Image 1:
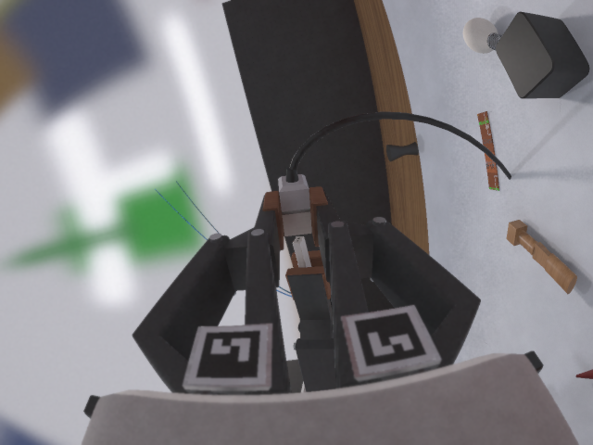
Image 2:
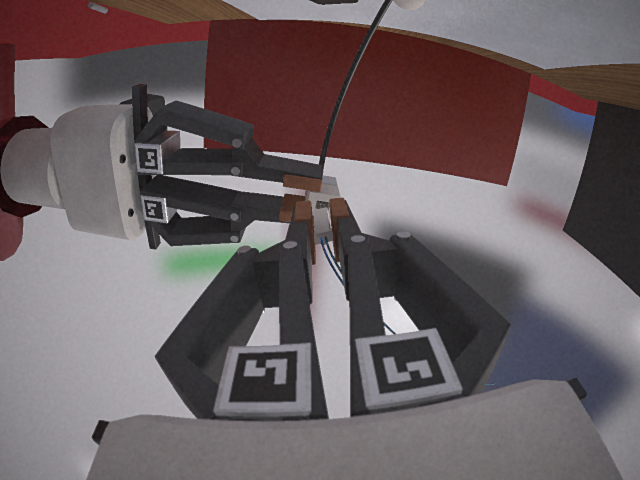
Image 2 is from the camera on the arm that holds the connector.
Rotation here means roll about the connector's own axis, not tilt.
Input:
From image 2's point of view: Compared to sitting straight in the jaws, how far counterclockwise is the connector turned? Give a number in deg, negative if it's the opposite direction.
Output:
8.9
